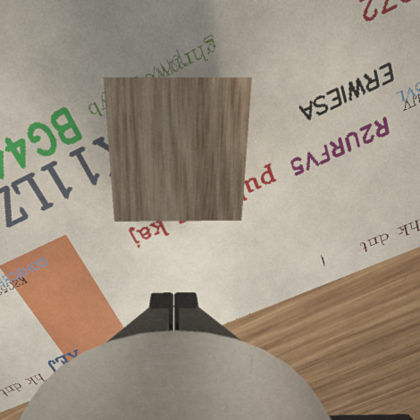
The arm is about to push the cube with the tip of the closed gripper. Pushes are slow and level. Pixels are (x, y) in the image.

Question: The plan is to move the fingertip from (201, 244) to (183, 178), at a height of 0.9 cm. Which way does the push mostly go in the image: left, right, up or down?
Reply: up

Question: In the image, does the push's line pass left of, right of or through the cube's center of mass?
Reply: Through it

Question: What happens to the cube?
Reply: It slides along with almost no turn.
